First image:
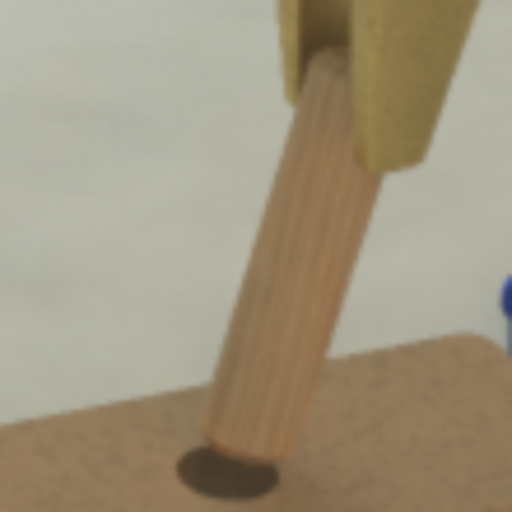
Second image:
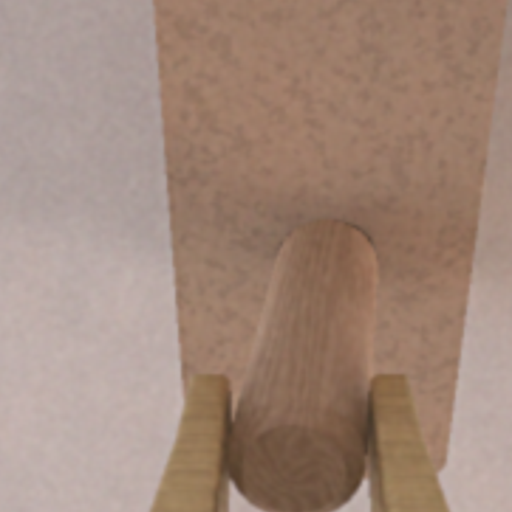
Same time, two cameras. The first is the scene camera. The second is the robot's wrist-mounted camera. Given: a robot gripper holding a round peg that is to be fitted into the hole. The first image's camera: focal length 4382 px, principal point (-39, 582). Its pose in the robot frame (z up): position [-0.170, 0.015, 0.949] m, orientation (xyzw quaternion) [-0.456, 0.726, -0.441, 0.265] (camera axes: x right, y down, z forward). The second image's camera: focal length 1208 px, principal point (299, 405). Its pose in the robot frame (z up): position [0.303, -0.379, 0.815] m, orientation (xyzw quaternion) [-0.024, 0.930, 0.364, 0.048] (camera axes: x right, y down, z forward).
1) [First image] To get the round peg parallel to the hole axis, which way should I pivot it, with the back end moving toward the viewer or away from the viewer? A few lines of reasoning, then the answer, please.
If it were straight, the round peg would be seen about 59° from end-on
It's seen about 71° from end-on
Its back end leans 71 - 59 = 12° away from the viewer, so its tip points toward the viewer
Answer: Toward
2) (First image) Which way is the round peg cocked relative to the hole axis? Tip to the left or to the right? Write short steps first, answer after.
Tip at (242, 449)
50 mm back along its center line: (345, 124)
If it were straight, that would be at (279, 139)
The difference has a component of 64.3 px to the right
At about 7.27 px/mm, that's 64.3 / 7.27 = 8.8 mm
Its back end leans asin(8.8 / 50) = 10° that way, so its tip points to the left
Answer: Left
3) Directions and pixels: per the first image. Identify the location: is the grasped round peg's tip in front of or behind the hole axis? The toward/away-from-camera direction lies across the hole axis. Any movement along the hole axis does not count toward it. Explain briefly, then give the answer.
The first image: tip at (242, 449), hole at (227, 472)
The second image: tip at (327, 262), hole at (327, 261)
Let g be the gap along the axis, d the offset away from the first image's camera, and s the offset to the right in the first image
s ≈ 1.8 mm
In the first image it looks 3.5 mm out along the axis: 0.85 g + 0.53 d = 3.5
In the second image it looks 0.2 mm out along the axis: 0.59 g - 0.47 d - 0.66 s = 0.2
Solving: g = 3.3 mm, d = 1.2 mm
Answer: Behind
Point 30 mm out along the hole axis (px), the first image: (248, 290)
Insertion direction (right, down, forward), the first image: [-0.07, 0.83, 0.55]
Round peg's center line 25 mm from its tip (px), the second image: (316, 332)
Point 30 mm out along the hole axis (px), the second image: (330, 396)
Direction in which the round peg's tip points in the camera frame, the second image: [0.08, -0.46, 0.88]
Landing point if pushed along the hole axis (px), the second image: (327, 249)
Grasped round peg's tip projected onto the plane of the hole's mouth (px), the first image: (240, 469)
